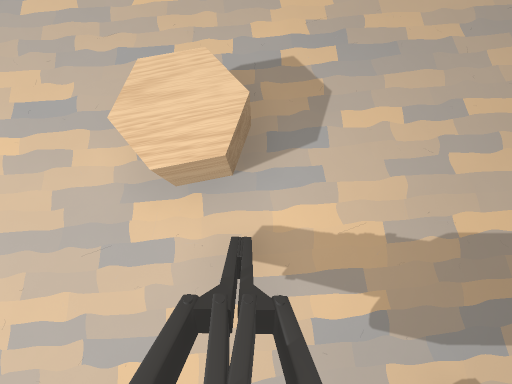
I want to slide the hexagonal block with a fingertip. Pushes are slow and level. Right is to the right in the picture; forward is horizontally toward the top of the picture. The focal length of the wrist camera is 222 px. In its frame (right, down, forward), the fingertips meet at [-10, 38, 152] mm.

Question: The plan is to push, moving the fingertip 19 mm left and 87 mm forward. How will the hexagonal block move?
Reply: It slides, and turns counterclockwise by about 25° (seen from above).
